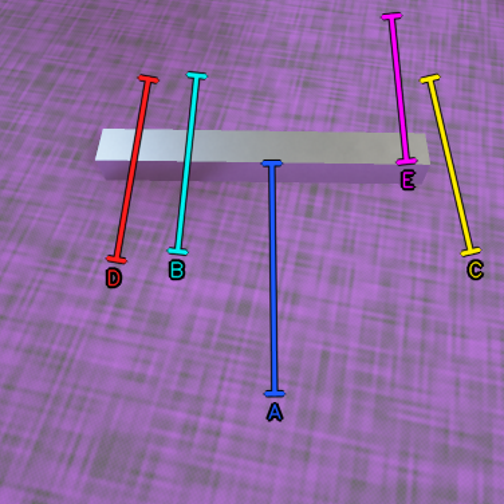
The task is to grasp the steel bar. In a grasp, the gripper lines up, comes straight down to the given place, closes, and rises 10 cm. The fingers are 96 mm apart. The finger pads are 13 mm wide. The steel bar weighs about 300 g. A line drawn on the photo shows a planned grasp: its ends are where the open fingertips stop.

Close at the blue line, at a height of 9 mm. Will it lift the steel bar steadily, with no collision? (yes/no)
no
